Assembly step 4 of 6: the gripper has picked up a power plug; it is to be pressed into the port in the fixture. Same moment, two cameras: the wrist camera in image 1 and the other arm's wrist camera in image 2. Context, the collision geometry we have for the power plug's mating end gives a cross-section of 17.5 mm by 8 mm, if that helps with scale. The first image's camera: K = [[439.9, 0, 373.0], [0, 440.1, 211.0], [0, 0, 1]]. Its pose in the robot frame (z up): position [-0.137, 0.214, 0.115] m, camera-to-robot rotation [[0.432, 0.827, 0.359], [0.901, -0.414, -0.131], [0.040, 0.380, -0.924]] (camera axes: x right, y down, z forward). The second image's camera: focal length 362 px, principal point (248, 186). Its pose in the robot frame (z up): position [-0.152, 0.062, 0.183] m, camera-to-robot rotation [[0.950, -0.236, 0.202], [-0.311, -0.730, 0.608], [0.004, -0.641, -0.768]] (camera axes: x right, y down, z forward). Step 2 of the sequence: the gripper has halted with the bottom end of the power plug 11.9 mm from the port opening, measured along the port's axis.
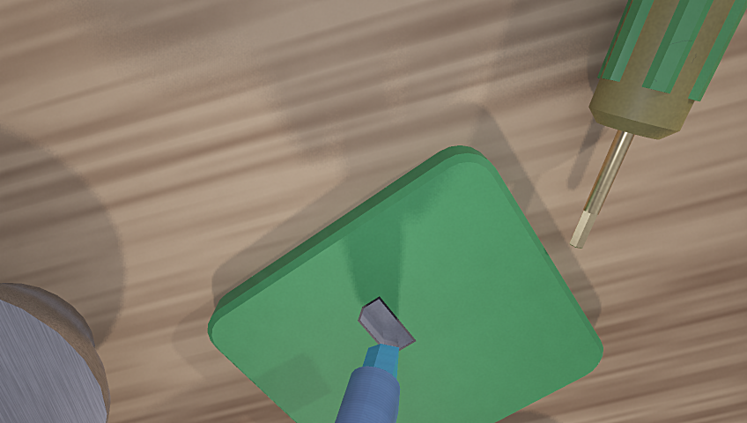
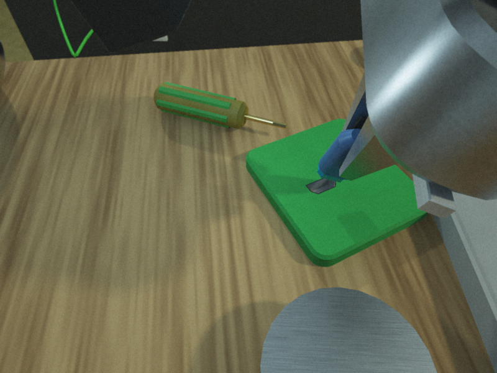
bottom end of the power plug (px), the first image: (382, 365)
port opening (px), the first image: (384, 327)
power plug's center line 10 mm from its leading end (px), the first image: (373, 398)
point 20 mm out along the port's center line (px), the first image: (389, 378)
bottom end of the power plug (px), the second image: (331, 174)
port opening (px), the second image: (322, 185)
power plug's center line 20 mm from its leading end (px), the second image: (344, 159)
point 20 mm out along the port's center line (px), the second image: (328, 163)
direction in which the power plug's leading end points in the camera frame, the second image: [-0.15, 0.37, 0.92]
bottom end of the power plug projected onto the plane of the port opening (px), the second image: (327, 187)
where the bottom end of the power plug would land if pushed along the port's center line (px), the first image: (380, 336)

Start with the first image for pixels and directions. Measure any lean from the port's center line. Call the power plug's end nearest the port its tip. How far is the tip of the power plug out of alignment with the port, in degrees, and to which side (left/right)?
17 degrees, right

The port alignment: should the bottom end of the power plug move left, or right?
right

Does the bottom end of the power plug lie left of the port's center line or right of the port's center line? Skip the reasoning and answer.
left

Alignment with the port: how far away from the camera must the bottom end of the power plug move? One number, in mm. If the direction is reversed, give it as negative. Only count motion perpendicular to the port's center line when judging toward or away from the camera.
-3

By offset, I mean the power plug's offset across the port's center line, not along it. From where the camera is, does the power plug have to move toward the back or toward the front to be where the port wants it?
front

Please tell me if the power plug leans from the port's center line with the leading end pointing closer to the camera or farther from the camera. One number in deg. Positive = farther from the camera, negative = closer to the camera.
-10

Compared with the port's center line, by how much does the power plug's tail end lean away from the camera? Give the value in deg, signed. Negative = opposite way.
10

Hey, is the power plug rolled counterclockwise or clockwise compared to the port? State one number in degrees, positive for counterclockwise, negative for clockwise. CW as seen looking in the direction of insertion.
-37

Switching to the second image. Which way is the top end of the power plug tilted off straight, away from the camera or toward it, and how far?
Toward the camera, 14 degrees

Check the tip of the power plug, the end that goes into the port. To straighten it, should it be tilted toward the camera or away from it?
Toward the camera

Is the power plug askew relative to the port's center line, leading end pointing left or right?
left

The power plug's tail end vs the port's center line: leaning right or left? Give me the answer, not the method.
right
